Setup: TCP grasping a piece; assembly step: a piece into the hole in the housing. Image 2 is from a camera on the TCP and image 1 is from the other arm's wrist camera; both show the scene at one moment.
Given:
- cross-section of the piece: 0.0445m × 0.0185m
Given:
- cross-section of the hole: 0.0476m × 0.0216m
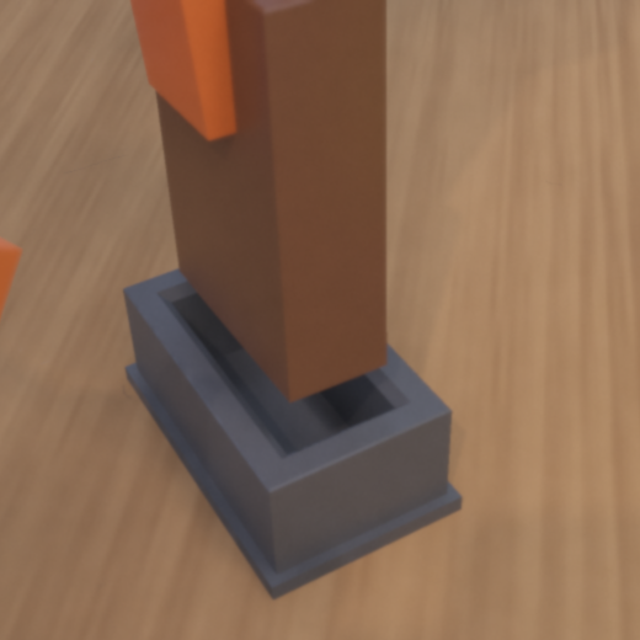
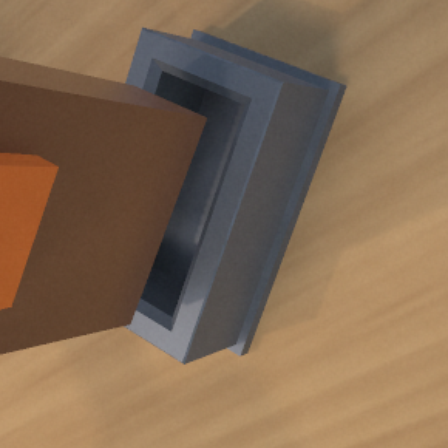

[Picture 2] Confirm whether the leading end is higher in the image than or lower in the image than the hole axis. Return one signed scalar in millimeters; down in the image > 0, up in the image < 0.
+1.7

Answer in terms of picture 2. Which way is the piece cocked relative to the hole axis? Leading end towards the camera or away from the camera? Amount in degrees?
away, 3 degrees

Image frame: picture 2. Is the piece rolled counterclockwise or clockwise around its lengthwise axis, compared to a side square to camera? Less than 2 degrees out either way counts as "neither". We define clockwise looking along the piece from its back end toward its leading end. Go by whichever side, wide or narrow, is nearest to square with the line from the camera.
clockwise

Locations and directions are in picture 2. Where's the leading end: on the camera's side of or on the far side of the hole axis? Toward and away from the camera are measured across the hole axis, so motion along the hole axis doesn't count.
far side

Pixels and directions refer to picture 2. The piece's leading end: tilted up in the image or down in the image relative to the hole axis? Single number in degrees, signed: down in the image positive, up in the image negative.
+2
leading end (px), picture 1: (276, 316)
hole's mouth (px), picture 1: (276, 344)
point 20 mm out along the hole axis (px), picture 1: (269, 258)
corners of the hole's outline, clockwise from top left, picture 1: (169, 294), (267, 258), (395, 399), (286, 447)
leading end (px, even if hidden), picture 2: (133, 205)
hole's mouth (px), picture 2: (161, 194)
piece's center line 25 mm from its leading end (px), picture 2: (52, 205)
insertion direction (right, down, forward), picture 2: [0.53, -0.04, 0.85]
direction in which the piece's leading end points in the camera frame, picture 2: [0.49, 0.00, 0.87]
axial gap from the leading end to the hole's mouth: 8.3 mm
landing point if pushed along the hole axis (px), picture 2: (157, 203)
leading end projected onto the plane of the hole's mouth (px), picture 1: (279, 351)
